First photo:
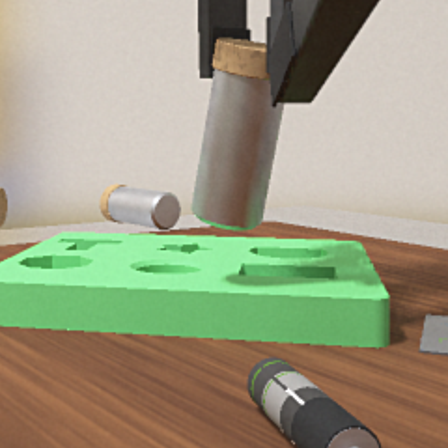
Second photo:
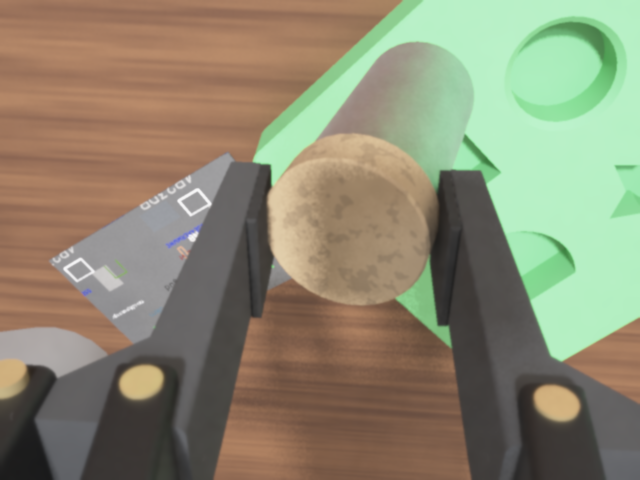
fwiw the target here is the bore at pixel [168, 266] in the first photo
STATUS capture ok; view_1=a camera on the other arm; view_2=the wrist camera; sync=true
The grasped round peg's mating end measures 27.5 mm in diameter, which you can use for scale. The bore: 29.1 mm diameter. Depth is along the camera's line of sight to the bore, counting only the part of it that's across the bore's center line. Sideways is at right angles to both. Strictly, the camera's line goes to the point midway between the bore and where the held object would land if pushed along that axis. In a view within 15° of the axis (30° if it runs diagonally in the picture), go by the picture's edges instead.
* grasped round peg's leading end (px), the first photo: (225, 219)
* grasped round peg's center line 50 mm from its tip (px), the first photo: (248, 92)
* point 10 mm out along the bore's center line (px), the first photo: (168, 242)
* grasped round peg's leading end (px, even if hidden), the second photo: (419, 93)
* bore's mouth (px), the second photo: (564, 76)
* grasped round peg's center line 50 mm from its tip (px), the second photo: (368, 188)
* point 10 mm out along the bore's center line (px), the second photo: (573, 89)
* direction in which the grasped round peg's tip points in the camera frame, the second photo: [0.31, -0.53, 0.79]
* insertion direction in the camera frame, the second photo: [0.06, -0.55, 0.83]
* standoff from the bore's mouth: 25 mm
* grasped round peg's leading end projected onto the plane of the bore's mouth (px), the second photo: (414, 60)
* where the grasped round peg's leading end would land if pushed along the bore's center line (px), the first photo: (225, 284)
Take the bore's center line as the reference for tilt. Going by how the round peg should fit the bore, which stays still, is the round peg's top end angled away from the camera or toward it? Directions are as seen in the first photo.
The top end is angled 11 degrees toward the camera.
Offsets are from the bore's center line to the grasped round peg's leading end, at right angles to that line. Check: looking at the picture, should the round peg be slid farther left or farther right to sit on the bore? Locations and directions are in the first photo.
Farther left
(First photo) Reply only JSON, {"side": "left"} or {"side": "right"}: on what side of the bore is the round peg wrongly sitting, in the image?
{"side": "right"}
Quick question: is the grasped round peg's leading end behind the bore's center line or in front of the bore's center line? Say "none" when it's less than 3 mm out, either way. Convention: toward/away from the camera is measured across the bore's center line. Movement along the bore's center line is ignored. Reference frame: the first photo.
in front
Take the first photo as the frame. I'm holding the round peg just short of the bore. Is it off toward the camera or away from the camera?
It's off toward the camera.
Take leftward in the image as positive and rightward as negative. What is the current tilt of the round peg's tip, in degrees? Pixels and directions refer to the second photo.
-13°
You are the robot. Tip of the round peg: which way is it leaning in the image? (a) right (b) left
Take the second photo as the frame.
a
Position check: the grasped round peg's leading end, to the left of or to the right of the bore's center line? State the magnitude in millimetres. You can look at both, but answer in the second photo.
left, 35 mm
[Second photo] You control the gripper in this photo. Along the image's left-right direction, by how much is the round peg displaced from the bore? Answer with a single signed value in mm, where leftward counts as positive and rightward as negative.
+35 mm
